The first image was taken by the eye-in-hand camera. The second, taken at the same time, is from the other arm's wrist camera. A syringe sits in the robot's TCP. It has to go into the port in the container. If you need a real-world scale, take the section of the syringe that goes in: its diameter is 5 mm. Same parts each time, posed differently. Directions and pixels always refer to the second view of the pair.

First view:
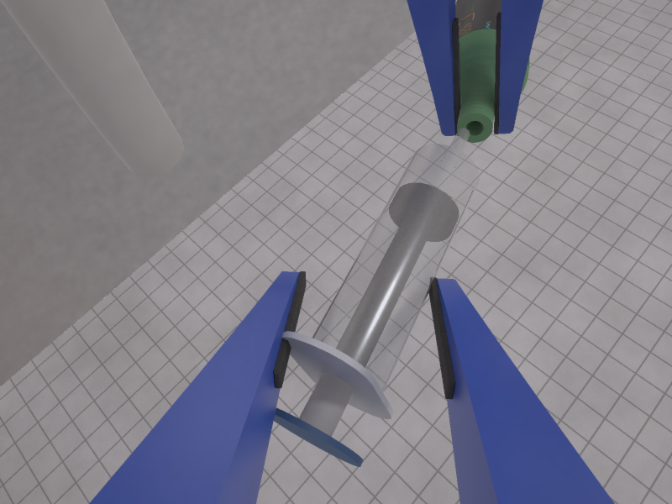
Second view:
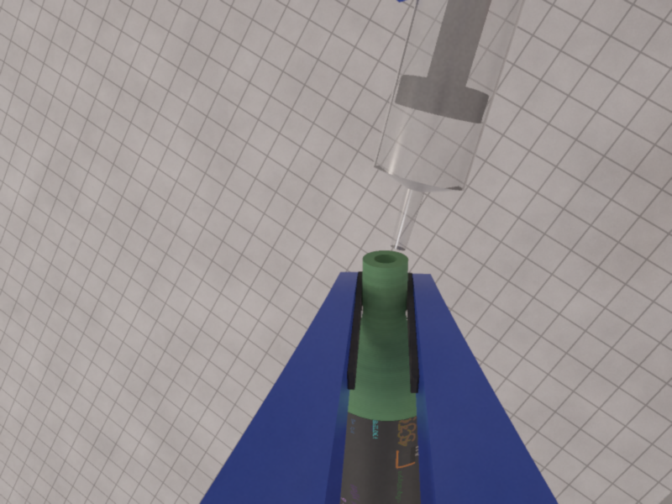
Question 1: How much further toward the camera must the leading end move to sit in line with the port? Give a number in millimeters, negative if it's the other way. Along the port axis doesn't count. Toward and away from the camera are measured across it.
-0.8
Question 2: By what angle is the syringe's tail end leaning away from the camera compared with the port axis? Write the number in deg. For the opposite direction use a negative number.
7
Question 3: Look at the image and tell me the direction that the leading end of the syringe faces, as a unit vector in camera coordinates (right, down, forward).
[-0.23, 0.93, 0.28]

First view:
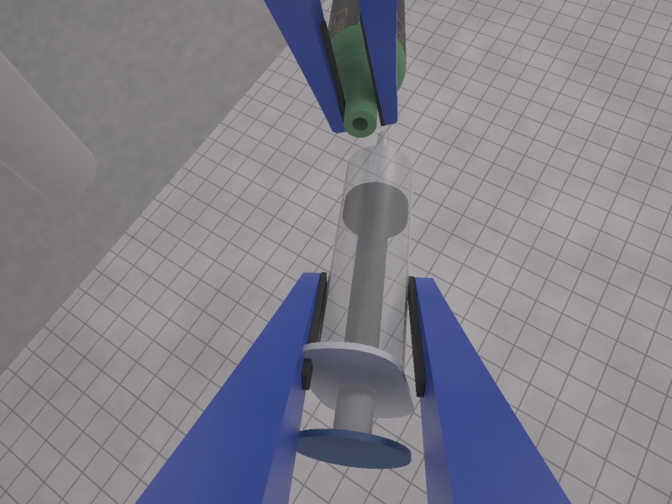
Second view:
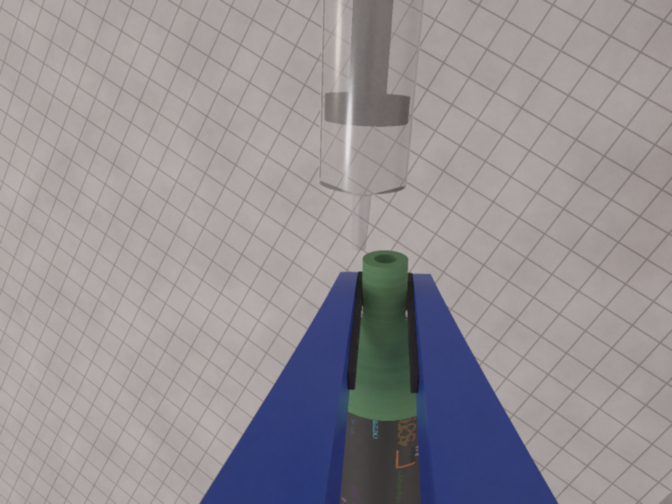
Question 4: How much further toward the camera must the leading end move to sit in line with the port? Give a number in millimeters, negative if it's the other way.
6.5
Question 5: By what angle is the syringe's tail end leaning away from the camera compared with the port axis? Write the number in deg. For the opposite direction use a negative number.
0
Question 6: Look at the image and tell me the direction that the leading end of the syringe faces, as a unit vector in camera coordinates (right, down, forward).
[-0.04, 0.92, 0.38]

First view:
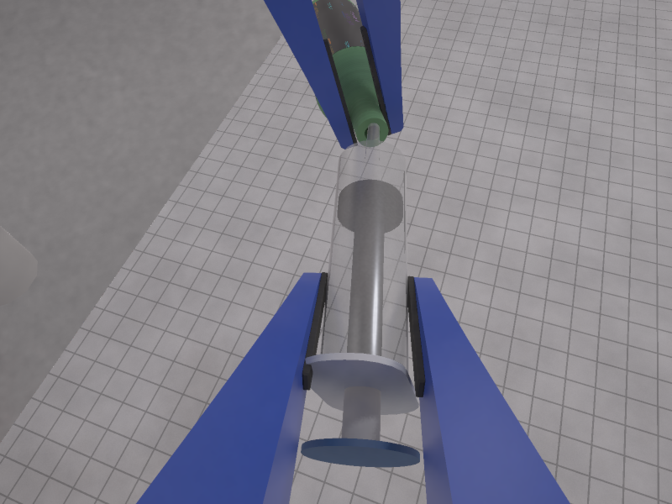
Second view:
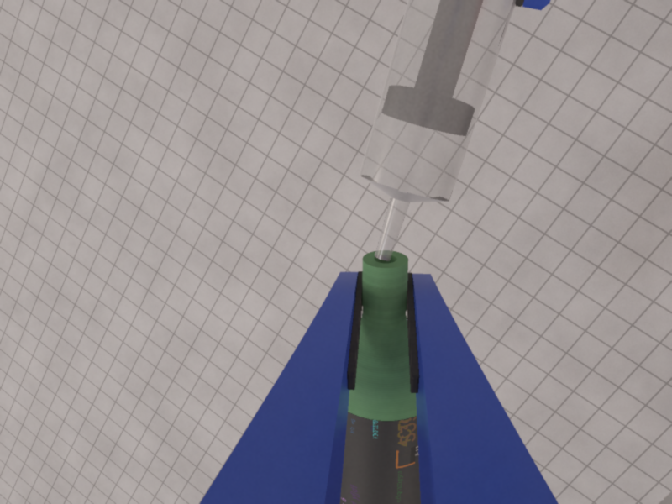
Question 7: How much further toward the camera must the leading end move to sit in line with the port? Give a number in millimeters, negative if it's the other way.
-3.0
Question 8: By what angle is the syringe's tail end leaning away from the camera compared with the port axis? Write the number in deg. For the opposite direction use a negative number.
10
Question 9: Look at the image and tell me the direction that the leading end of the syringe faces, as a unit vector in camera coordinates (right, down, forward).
[-0.26, 0.94, 0.24]

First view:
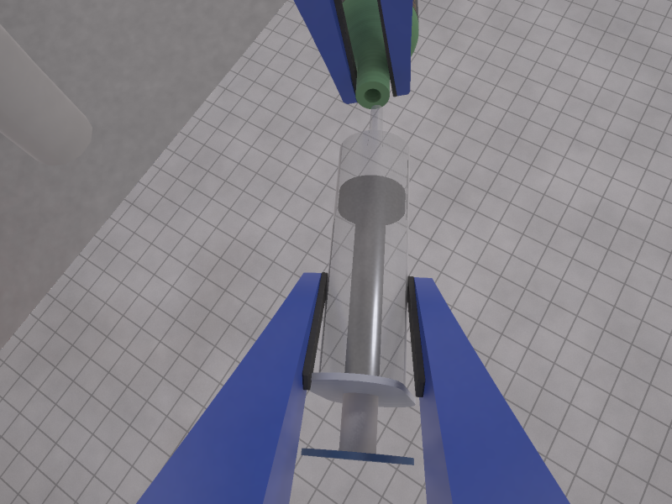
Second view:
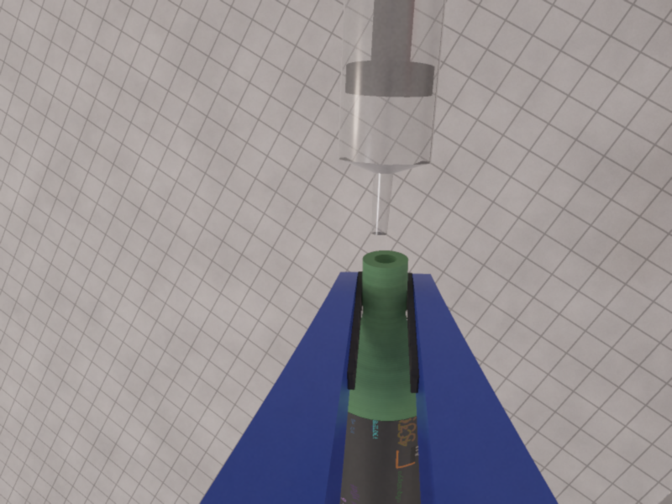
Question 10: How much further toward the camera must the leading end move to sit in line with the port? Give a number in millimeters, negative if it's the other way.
0.3
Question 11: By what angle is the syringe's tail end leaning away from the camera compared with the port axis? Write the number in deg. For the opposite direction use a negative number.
7
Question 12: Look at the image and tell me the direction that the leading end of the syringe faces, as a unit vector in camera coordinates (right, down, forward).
[-0.04, 0.96, 0.26]

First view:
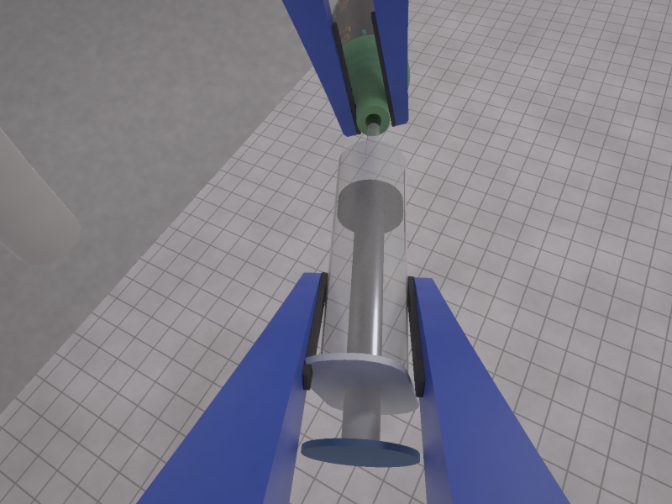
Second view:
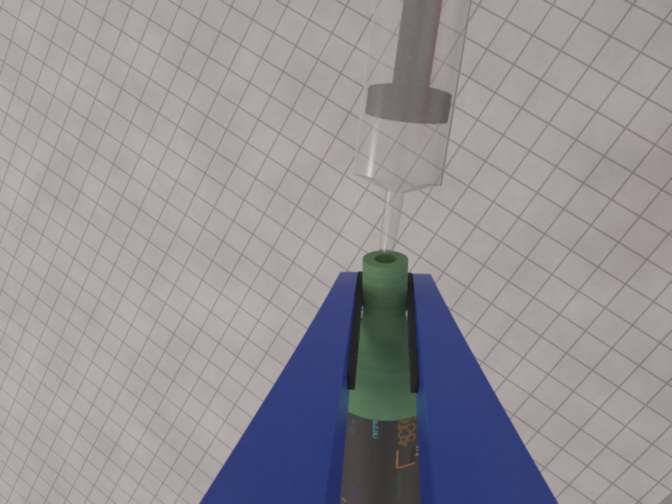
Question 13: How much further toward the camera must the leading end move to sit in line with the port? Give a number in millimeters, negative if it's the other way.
1.4
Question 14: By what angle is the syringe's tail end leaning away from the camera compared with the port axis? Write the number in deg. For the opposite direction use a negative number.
12
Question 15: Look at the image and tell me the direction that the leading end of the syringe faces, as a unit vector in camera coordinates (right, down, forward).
[-0.12, 0.98, 0.18]

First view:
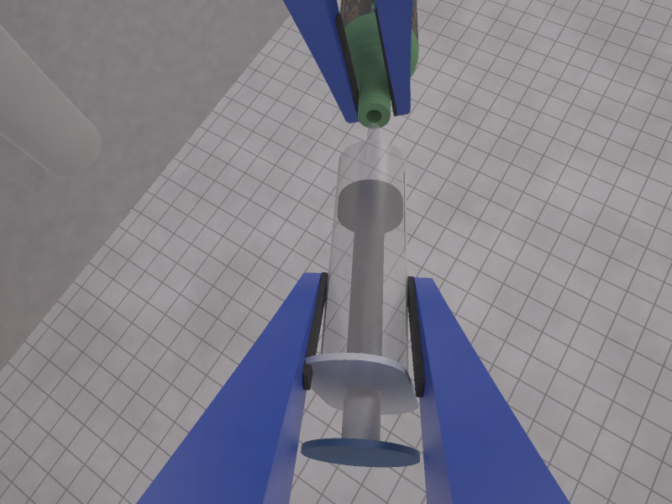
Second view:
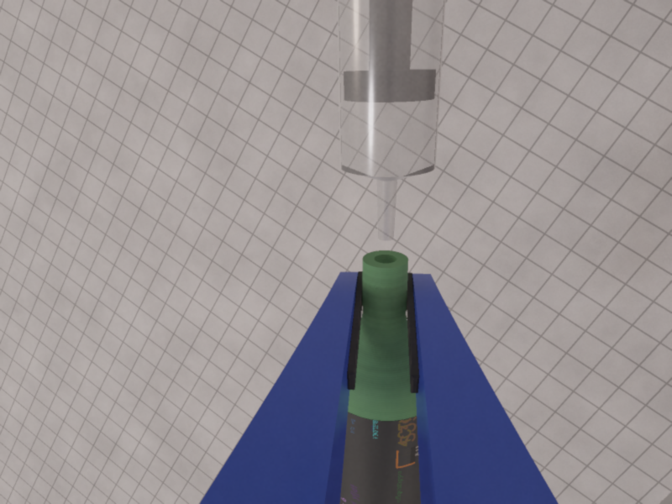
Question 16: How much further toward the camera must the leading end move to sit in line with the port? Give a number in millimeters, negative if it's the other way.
0.0
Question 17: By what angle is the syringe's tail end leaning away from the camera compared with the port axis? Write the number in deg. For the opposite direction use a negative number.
0
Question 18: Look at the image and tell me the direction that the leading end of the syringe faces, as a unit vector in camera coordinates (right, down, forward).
[0.02, 0.93, 0.38]
